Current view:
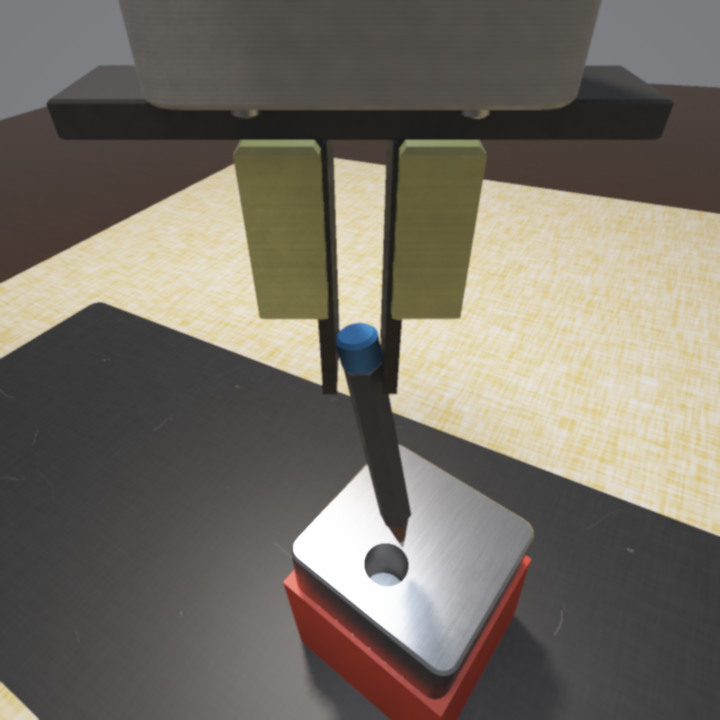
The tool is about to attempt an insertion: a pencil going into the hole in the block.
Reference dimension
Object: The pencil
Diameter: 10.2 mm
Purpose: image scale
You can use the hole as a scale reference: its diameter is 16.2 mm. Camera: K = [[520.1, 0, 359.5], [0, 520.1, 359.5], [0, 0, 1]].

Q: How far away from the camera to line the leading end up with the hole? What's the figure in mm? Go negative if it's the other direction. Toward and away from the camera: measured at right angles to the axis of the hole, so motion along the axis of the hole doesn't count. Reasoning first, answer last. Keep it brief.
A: Leading end at [402, 546], hole at [386, 564]
Gap along the axis ≈ 12.8 mm
Pushed straight in, it lands at [400, 563]
Its miss has a component of 2.3 px farther from the camera
Scale that way ≈ 2.71 px/mm
Offset = 2.3 / 2.71 = 0.8 mm
So: -0.8
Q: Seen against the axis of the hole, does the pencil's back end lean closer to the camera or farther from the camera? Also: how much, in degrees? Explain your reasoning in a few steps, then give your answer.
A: Leading end at [402, 546]
50 mm back along its center line: [381, 448]
If it were straight, that would be at [413, 455]
The difference has a component of 5.3 px farther from the camera
At about 2.93 px/mm, that's 5.3 / 2.93 = 1.8 mm
Its back end leans asin(1.8 / 50) = 2° that way, so its leading end points closer to the camera
So: Farther, 2°
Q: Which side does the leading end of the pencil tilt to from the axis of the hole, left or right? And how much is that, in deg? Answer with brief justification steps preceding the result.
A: Leading end at [402, 546]
50 mm back along its center line: [381, 448]
If it were straight, that would be at [413, 455]
The difference has a component of 32.8 px left
At about 3.65 px/mm, that's 32.8 / 3.65 = 9.0 mm
Its back end leans asin(9.0 / 50) = 10° that way, so its leading end points right
So: Right, 10°
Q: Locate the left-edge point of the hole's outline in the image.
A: [363, 561]
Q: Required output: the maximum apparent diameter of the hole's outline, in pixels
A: 46 px
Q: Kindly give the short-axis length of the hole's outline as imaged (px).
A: 44 px
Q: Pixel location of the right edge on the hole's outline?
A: [409, 567]
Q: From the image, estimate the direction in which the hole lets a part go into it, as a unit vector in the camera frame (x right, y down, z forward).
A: [0.00, 0.73, 0.68]
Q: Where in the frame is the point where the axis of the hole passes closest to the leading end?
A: [387, 546]
